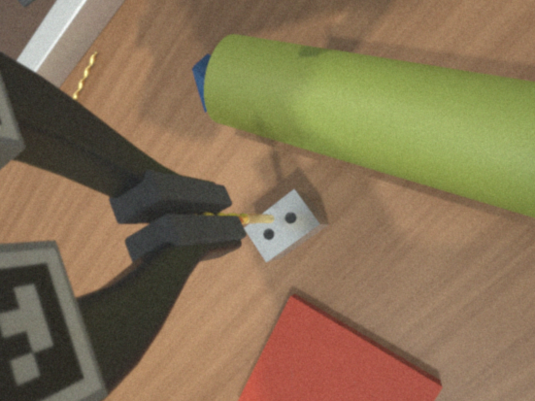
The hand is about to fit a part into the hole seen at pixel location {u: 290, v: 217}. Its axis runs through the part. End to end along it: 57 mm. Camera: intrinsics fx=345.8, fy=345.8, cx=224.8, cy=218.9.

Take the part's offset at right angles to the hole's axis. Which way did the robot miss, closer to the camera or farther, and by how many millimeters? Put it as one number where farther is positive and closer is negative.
+5 mm
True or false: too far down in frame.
True
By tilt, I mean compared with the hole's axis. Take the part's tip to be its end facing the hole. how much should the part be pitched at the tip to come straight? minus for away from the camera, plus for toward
+2°
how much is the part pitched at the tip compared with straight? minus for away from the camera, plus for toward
-2°
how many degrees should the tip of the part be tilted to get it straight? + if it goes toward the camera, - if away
+2°
